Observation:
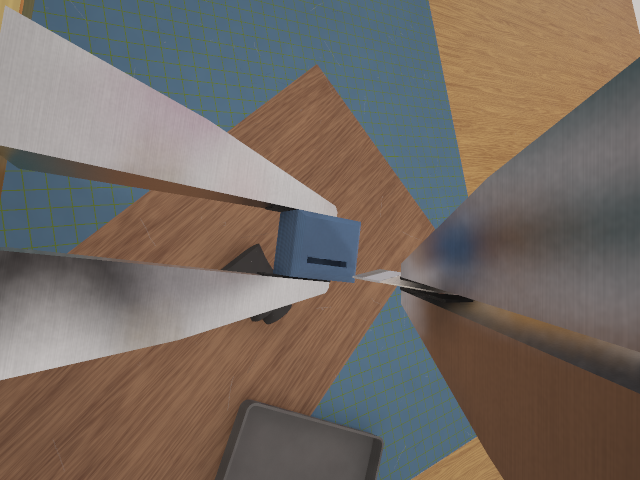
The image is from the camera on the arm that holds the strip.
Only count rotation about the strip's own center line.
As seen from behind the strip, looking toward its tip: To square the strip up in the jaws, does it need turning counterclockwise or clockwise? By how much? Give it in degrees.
6° clockwise

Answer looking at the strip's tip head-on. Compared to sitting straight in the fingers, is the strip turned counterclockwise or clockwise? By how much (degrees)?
6° clockwise
